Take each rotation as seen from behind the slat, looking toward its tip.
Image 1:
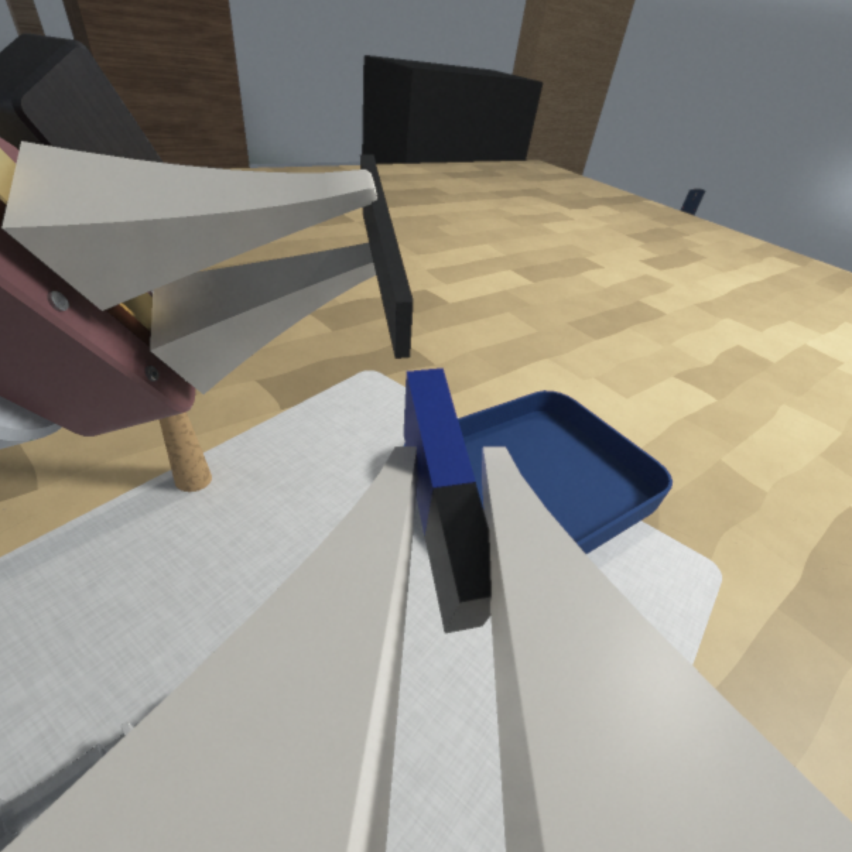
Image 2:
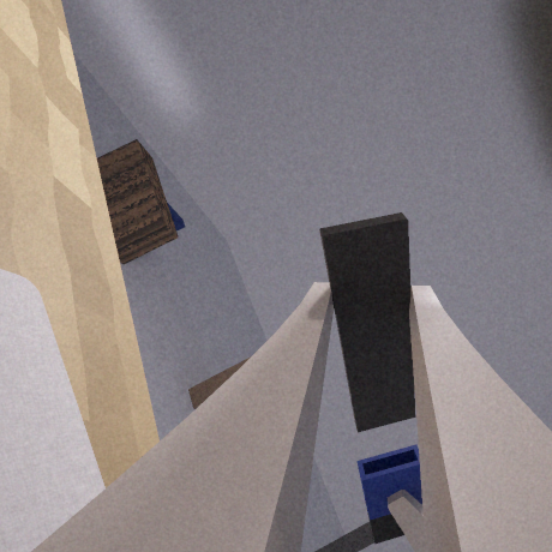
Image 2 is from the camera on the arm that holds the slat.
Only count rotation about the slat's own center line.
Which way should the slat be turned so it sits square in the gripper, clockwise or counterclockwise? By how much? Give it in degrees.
Clockwise, 15.5°

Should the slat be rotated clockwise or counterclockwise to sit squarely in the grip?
Clockwise
